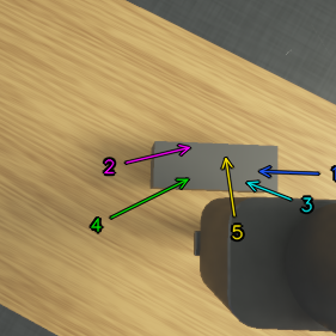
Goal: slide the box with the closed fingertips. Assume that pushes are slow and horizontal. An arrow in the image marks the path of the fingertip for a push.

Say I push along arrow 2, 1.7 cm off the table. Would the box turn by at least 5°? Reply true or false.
true
